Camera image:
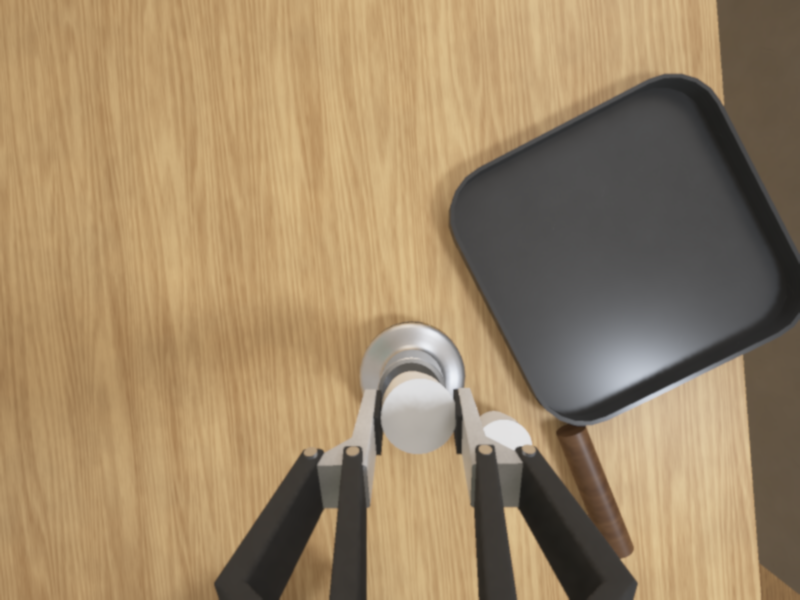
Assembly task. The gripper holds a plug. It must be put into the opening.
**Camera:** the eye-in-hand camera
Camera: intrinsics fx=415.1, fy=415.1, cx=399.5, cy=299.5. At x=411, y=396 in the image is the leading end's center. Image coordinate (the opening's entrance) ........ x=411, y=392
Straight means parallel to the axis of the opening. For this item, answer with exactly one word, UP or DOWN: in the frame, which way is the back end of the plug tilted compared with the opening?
DOWN
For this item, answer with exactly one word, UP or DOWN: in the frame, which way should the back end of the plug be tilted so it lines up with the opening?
UP
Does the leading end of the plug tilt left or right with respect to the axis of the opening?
left
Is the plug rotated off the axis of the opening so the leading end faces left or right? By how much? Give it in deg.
left, 7°
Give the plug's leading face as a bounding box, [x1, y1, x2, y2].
[386, 371, 436, 421]
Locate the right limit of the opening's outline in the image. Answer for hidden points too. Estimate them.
x=441, y=392
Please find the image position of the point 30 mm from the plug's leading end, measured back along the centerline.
x=419, y=416
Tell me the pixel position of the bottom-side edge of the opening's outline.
x=411, y=421
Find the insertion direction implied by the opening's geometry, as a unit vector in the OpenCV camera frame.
[0.04, -0.02, 1.00]
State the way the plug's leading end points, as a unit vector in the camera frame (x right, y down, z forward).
[-0.08, -0.05, 1.00]
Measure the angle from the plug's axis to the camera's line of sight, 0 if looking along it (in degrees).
17°
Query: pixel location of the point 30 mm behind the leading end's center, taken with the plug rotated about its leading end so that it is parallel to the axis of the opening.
x=411, y=414
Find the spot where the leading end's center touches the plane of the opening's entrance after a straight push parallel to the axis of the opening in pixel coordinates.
x=411, y=392
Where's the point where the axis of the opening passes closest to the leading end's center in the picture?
x=411, y=396
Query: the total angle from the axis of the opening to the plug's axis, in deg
7°
